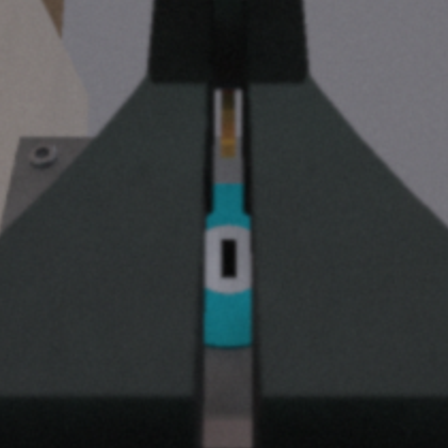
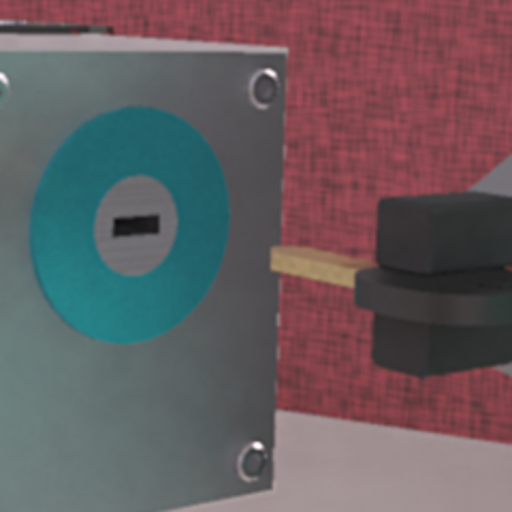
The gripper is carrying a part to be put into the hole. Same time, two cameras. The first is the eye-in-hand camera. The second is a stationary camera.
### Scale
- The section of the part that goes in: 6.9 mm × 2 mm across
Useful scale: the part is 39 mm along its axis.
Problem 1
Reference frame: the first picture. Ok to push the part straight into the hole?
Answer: Yes. It's lined up and straight, so guide it straight in.

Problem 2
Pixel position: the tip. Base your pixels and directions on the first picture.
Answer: (228, 153)

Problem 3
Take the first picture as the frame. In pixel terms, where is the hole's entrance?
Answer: (228, 258)

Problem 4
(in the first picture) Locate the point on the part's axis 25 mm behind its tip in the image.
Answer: (228, 25)

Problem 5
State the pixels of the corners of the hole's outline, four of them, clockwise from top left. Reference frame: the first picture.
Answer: (220, 239), (236, 239), (236, 278), (220, 278)

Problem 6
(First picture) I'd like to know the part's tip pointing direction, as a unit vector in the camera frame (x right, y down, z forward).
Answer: [0.00, 0.69, 0.72]

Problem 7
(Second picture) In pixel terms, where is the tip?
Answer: (277, 255)

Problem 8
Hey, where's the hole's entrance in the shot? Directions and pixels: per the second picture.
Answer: (136, 225)

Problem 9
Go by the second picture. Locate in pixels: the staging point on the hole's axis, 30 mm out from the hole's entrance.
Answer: (285, 257)

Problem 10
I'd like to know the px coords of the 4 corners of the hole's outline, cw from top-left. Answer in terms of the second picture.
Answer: (112, 217), (160, 214), (159, 233), (112, 237)

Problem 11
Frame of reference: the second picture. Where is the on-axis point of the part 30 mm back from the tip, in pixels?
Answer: (462, 294)

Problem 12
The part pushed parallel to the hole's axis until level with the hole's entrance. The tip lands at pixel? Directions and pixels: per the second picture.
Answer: (137, 225)

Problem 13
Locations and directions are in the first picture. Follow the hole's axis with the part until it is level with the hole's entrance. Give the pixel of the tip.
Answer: (228, 259)
